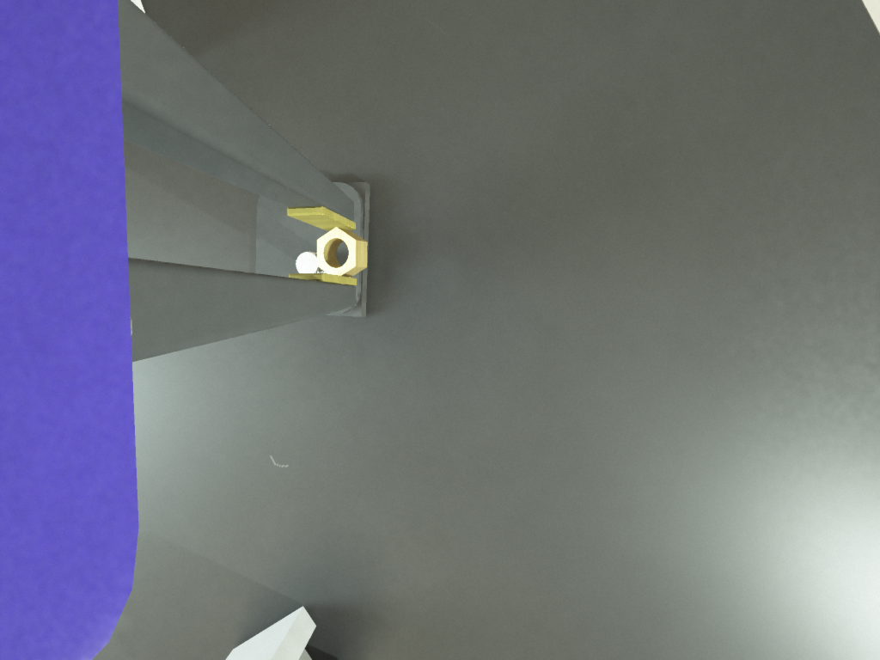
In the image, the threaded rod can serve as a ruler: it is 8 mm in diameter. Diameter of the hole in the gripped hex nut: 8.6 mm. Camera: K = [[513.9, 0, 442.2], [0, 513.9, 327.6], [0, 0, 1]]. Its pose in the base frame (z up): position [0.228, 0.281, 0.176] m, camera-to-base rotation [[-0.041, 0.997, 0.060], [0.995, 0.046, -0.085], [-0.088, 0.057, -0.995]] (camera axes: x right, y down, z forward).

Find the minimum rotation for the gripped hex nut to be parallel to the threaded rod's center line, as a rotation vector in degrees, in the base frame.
[-10, -2, 0]

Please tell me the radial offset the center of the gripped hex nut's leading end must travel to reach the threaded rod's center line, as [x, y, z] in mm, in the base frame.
[3.0, -14.7, -1.6]

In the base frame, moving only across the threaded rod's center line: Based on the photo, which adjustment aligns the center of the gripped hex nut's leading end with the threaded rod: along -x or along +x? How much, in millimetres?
3.0 mm +x

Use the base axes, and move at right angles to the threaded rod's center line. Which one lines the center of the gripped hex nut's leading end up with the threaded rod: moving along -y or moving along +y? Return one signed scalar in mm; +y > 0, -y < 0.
-14.7

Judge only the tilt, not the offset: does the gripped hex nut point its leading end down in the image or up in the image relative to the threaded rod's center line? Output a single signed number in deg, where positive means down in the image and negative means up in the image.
-3.2

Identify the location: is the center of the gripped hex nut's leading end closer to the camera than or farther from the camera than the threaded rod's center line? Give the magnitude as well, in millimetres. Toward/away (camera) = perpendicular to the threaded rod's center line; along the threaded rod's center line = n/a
14.2 mm closer

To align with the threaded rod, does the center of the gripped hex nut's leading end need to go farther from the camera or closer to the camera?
Farther

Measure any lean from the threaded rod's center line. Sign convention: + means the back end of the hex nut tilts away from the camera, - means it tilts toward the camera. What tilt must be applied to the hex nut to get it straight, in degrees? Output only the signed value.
-9.5

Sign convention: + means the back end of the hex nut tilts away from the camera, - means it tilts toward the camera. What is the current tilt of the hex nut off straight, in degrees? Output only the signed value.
+9.5

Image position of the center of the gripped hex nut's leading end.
(348, 254)

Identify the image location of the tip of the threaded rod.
(307, 264)

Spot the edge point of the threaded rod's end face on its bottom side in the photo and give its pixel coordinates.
(304, 276)

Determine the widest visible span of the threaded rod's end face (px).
25

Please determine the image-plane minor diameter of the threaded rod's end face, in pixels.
23

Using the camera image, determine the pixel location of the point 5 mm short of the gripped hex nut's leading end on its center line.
(339, 253)

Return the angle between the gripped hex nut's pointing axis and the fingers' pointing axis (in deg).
13.0

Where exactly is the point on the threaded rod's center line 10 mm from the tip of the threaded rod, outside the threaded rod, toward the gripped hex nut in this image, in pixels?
(291, 261)

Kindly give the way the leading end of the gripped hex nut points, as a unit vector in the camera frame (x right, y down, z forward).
[0.36, -0.07, 0.93]

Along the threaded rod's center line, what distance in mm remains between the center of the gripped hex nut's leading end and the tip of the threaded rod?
3.0 mm

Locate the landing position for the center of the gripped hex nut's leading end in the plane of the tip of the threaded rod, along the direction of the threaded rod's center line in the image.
(352, 255)
